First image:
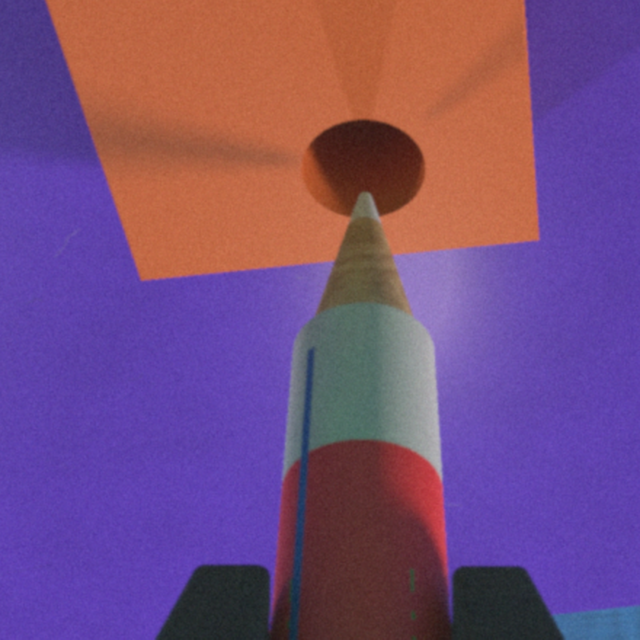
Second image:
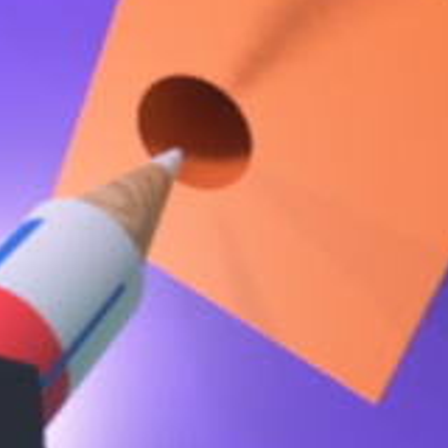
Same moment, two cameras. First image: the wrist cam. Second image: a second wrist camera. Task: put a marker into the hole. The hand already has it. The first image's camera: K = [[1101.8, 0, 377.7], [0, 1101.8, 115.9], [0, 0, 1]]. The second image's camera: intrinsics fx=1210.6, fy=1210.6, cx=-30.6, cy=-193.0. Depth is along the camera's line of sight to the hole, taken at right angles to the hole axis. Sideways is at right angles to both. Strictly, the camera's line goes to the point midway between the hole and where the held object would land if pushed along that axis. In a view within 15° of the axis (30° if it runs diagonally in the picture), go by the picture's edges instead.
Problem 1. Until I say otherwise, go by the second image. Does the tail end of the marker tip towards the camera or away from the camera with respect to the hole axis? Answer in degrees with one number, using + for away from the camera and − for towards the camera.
0
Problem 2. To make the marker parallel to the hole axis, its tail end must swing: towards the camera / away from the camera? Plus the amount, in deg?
0°
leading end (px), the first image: (365, 196)
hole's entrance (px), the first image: (363, 170)
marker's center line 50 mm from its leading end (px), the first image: (362, 465)
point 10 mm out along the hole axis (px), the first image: (363, 210)
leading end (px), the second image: (176, 154)
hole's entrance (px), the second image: (193, 132)
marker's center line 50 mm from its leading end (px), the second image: (16, 336)
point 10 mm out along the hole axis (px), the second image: (168, 160)
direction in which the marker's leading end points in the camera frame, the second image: [0.53, -0.21, 0.82]
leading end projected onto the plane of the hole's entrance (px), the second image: (194, 135)
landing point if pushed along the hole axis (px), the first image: (365, 168)
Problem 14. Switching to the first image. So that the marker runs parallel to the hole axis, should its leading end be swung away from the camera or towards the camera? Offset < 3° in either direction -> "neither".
neither
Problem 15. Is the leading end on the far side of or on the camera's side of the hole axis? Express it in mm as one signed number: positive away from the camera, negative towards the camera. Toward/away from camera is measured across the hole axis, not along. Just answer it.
0
